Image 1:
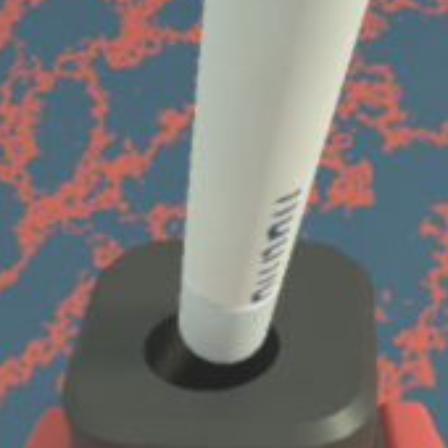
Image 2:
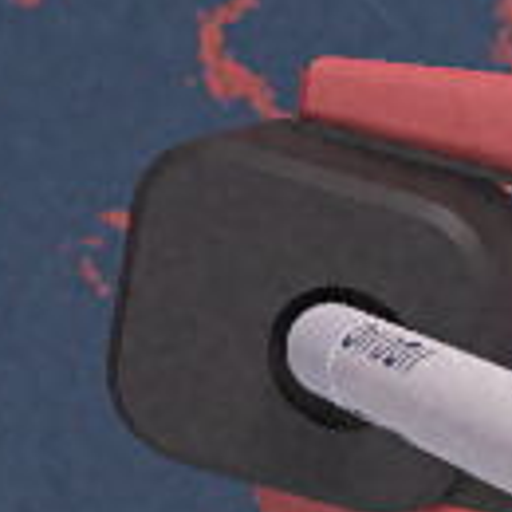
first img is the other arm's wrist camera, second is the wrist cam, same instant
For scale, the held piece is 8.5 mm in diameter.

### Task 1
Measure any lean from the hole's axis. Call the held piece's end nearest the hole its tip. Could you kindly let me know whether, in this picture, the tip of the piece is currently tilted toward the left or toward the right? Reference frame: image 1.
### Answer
The tip is tilted toward the left.
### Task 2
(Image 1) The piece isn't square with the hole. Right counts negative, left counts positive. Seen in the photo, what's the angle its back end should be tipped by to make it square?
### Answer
5°
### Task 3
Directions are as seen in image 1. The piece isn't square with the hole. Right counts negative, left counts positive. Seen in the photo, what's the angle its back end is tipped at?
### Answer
-5°
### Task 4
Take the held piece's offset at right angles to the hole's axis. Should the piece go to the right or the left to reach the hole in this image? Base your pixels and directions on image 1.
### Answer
The left
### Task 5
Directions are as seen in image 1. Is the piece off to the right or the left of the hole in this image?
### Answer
The right
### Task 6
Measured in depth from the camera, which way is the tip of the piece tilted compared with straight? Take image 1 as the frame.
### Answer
Away from the camera
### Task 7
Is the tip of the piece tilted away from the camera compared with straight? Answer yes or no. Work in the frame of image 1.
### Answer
yes
